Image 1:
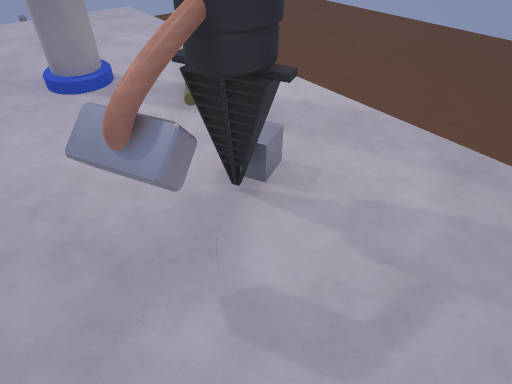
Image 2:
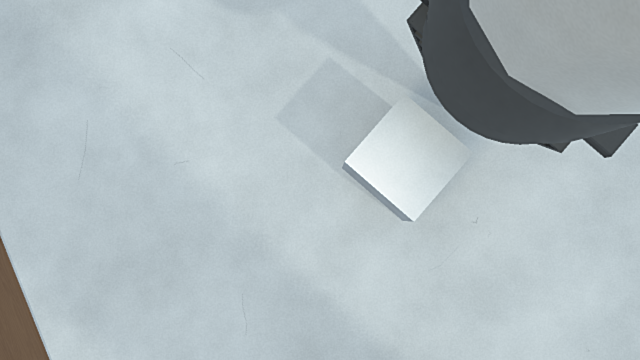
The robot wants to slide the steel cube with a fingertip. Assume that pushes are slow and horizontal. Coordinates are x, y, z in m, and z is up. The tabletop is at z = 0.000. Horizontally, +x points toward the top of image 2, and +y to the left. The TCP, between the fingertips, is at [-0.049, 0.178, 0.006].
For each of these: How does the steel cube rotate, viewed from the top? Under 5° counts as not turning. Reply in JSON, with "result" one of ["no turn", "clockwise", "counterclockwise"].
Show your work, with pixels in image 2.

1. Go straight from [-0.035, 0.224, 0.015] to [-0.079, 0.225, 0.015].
Center of mass: [403, 160]
Path: [359, 72] to [357, 162]
Looking along the push, its line passes 0.021 m right of the center of mass.
Pushing on the right turns it counterclockwise.
Answer: {"result": "counterclockwise"}
